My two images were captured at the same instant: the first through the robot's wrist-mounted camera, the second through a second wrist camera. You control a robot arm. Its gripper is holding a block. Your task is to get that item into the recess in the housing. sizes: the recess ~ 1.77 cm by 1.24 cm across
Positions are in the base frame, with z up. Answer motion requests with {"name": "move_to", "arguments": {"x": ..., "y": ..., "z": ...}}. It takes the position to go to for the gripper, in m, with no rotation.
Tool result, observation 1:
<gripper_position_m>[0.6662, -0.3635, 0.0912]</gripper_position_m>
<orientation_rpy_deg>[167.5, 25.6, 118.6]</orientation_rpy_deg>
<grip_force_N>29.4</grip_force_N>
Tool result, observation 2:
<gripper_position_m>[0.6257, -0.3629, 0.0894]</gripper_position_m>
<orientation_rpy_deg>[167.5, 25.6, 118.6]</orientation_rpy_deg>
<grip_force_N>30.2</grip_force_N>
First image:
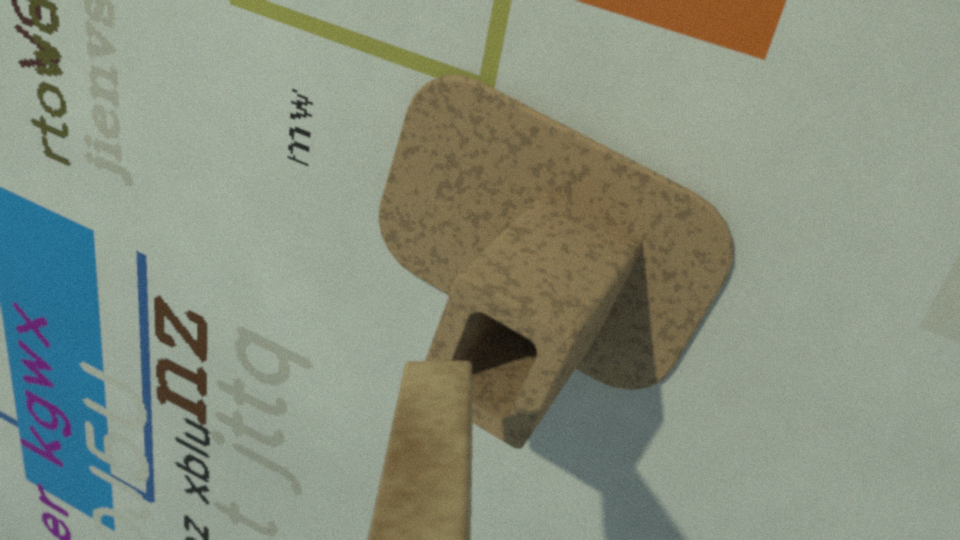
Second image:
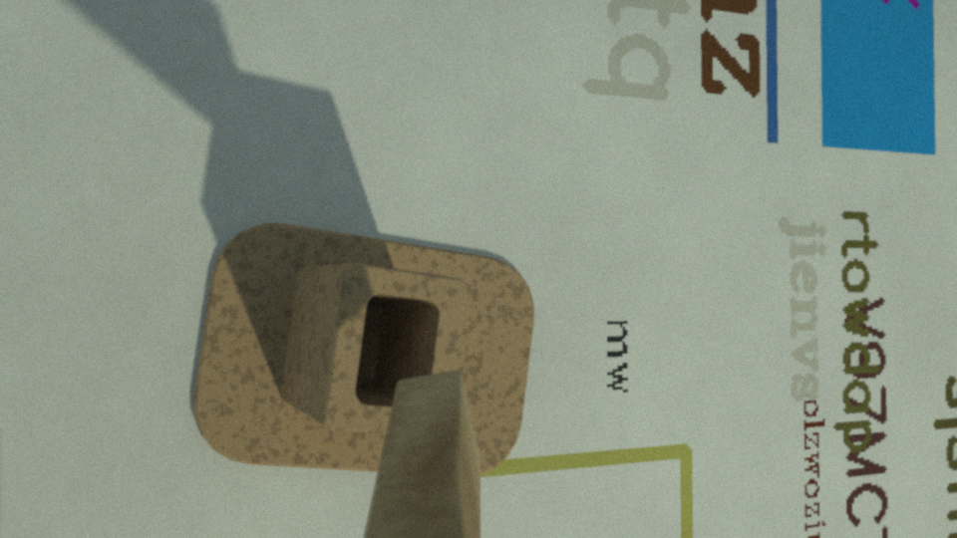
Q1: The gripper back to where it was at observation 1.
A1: {"name": "move_to", "arguments": {"x": 0.6662, "y": -0.3635, "z": 0.0912}}
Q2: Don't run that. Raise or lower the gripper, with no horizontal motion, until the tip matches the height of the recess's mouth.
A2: {"name": "move_to", "arguments": {"x": 0.6257, "y": -0.3629, "z": 0.0674}}
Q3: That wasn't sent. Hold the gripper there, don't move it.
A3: {"name": "move_to", "arguments": {"x": 0.6257, "y": -0.3629, "z": 0.0894}}
